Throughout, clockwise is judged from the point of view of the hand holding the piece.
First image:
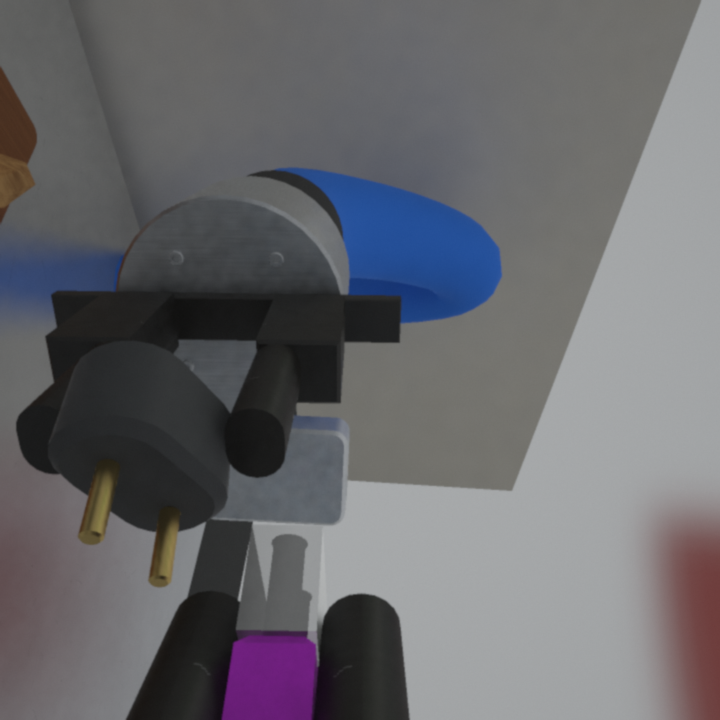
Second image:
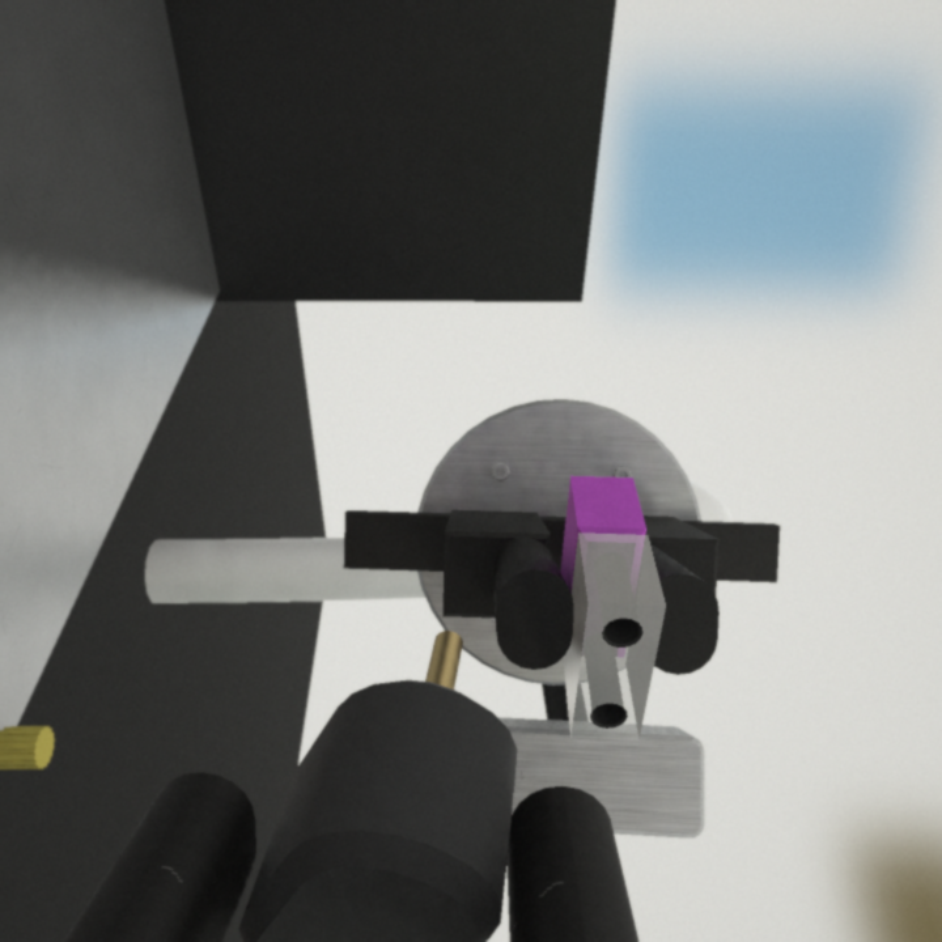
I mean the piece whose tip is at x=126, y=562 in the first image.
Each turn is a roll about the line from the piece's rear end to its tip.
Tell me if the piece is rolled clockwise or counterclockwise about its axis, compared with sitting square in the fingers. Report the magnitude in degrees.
26° clockwise
